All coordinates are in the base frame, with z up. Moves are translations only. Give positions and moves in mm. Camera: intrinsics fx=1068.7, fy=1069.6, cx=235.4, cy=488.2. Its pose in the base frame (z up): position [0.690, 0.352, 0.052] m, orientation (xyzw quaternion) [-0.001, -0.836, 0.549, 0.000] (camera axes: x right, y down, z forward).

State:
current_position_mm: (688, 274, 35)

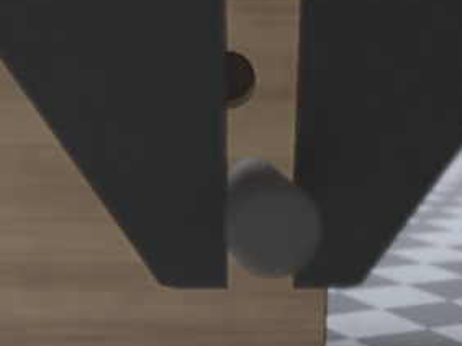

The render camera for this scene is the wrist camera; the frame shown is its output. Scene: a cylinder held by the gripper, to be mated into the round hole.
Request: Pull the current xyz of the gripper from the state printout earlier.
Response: (688, 274, 35)

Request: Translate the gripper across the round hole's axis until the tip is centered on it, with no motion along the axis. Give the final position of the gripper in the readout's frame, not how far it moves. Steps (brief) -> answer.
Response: Now at (688, 274, 35)
Move by (2, 0, 8)
x: 688 + 2 = 690
y: 274 + 0 = 274
z: 35 + 8 = 43
So: (690, 274, 43)

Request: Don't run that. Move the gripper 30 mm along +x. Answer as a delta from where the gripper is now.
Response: (30, 0, 0)
